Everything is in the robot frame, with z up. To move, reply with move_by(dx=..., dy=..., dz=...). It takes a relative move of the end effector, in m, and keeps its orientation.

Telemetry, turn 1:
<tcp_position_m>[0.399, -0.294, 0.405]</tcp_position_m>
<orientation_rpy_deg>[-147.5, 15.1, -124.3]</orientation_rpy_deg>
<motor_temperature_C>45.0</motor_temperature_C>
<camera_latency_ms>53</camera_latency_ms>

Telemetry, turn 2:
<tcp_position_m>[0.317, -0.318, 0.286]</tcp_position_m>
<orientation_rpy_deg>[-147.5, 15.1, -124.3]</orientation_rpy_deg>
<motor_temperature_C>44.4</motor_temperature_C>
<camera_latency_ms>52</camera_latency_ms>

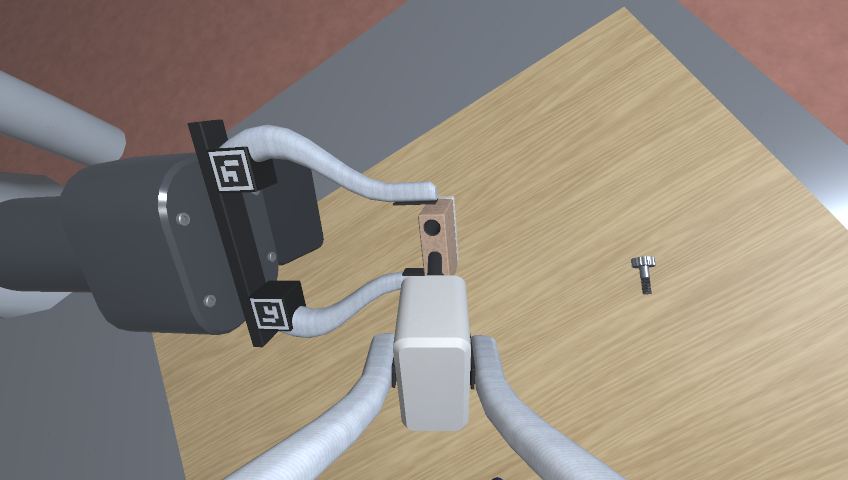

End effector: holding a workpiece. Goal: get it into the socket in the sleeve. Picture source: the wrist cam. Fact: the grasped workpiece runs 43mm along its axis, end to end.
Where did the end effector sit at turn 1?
[0.399, -0.294, 0.405]
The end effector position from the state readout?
[0.317, -0.318, 0.286]
